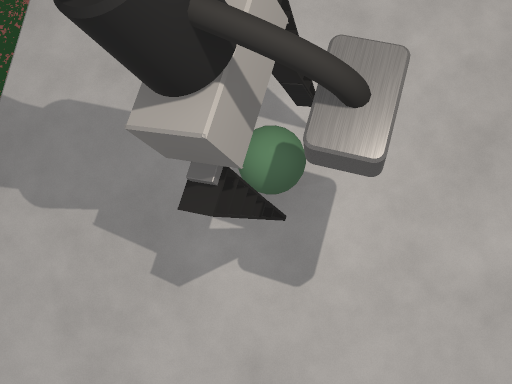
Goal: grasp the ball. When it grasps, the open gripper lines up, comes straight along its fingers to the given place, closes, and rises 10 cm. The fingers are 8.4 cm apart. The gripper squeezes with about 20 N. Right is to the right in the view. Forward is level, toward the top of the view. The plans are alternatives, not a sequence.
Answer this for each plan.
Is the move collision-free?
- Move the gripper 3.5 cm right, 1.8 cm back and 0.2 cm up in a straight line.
Yes.
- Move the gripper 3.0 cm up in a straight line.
Yes.
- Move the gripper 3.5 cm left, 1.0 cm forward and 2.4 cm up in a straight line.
Yes.
